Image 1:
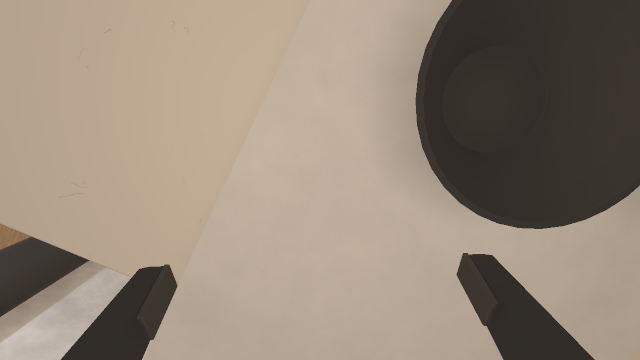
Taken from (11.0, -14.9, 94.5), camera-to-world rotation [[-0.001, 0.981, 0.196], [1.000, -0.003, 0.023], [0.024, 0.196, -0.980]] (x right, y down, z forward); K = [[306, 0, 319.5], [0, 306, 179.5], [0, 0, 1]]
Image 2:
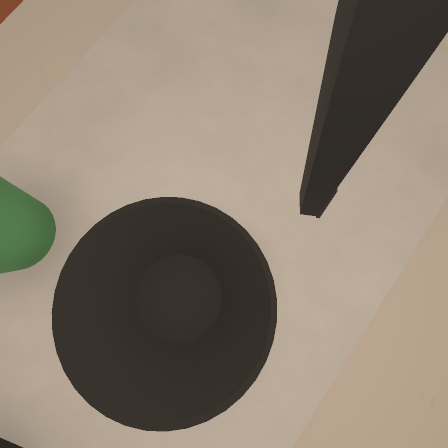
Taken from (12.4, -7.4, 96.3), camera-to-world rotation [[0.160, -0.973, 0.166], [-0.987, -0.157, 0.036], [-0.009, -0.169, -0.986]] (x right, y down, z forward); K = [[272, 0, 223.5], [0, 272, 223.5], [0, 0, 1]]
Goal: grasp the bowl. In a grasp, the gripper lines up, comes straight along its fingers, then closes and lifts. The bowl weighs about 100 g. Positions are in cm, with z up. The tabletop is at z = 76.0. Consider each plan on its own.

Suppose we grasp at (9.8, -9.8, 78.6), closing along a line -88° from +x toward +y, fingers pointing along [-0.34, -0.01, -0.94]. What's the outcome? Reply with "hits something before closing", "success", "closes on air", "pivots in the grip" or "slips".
pivots in the grip

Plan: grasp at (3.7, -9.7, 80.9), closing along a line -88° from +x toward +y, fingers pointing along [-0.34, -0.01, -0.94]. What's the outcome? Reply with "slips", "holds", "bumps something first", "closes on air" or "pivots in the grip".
bumps something first
